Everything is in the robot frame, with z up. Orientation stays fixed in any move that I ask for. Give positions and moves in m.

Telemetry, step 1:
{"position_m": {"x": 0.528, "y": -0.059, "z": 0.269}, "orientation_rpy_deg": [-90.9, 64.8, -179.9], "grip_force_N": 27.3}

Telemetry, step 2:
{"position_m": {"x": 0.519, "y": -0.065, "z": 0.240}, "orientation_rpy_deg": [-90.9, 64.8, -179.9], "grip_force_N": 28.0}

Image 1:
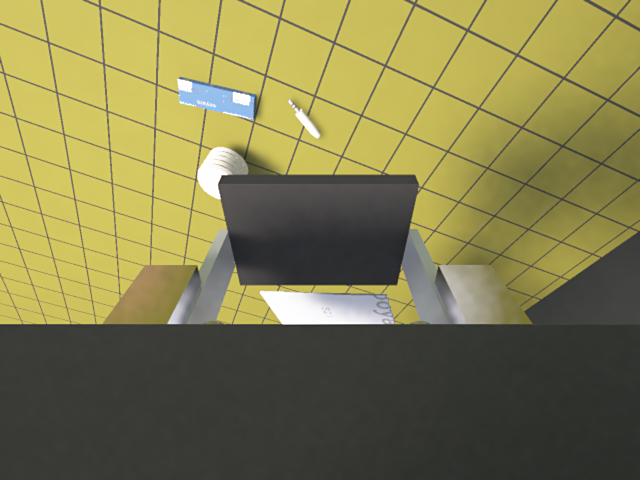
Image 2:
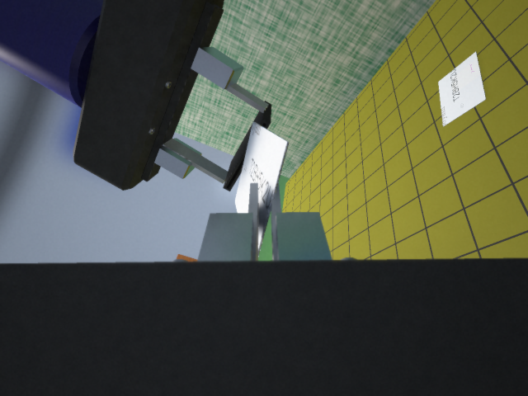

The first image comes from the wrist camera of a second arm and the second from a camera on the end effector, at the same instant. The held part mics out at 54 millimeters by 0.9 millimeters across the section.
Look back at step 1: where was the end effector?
{"x": 0.528, "y": -0.059, "z": 0.269}
